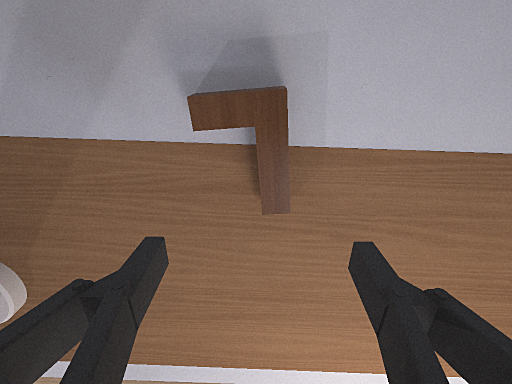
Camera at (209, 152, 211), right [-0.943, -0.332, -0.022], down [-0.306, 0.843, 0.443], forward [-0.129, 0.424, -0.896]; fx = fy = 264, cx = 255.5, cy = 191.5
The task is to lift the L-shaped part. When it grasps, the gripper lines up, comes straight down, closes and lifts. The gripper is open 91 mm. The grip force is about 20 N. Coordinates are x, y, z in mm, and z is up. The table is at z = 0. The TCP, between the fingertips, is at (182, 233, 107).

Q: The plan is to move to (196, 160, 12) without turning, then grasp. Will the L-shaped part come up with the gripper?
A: No.

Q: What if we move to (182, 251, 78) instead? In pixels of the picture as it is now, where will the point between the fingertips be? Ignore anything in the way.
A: (249, 244)

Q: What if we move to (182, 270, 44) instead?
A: (243, 235)
